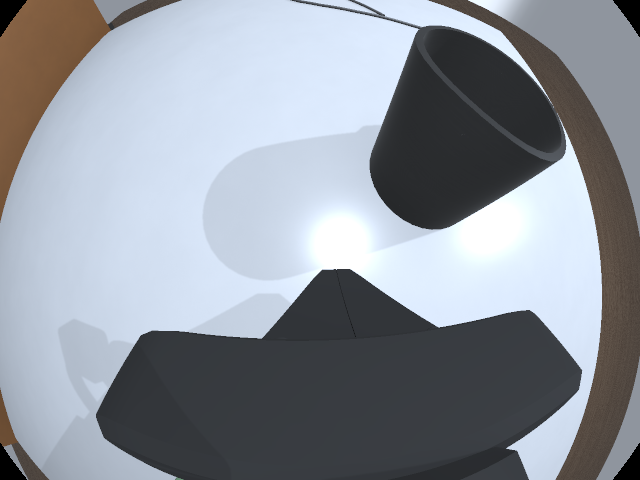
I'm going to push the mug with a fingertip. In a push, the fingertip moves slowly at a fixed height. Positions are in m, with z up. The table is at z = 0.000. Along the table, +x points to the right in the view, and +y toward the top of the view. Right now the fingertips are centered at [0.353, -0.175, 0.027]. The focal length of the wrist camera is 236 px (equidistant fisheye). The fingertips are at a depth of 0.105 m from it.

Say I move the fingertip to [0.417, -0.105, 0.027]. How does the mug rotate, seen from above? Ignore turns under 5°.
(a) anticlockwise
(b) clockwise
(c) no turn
c
